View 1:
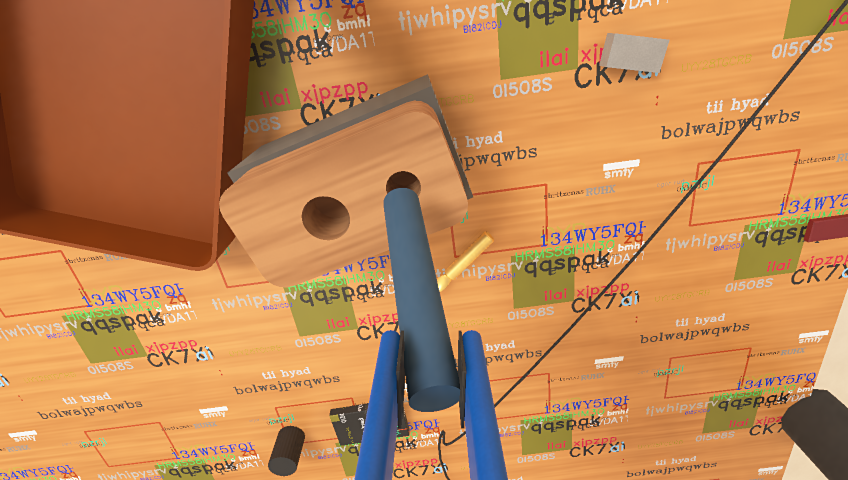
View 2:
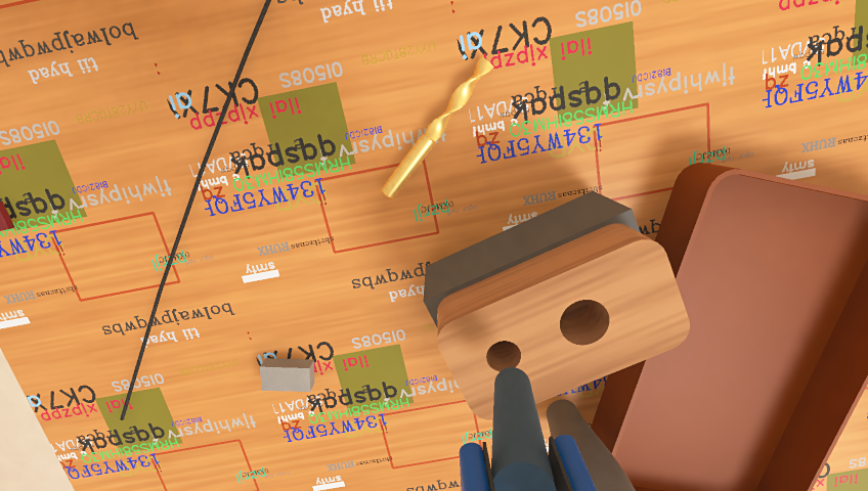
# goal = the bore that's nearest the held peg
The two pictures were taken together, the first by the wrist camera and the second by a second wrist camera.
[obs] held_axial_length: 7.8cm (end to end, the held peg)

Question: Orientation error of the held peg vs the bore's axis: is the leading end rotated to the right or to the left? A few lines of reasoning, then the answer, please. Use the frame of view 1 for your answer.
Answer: Leading end at (401, 202)
50 mm back along its center line: (419, 308)
If it were straight, that would be at (396, 268)
The difference has a component of 26.6 px to the right
At about 3.54 px/mm, that's 26.6 / 3.54 = 7.5 mm
Its rear end leans asin(7.5 / 50) = 9° that way, so its leading end points to the left
Final answer: left
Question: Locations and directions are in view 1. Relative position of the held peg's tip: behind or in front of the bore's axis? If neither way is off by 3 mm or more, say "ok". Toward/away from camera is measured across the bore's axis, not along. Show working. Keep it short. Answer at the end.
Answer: View 1: leading end at (401, 202), bore at (403, 188)
View 2: leading end at (512, 385), bore at (503, 356)
Let g be the gap along the axis, d the offset away from view 1's camera, and s the offset to the right in view 1
s ≈ -0.5 mm
In view 1 it looks 5.4 mm out along the axis: 0.33 g + 0.94 d = 5.4
In view 2 it looks 10.9 mm out along the axis: 0.51 g - 0.81 d - 0.27 s = 10.9
Solving: g = 19.4 mm, d = -1.1 mm
Final answer: ok
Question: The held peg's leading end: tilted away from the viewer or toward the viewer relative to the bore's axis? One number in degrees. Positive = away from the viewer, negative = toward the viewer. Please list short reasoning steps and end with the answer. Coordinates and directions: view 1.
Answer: If it were straight, the held peg would be seen about 21° from end-on
It's seen about 39° from end-on
Its rear end leans 39 - 21 = 18° away from the viewer, so its leading end points toward the viewer
Final answer: -18
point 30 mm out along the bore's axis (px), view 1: (401, 216)
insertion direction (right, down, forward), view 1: [-0.04, -0.44, 0.90]
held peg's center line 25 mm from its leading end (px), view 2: (514, 407)
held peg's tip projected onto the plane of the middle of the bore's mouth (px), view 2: (504, 358)
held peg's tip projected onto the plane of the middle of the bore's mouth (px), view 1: (402, 185)
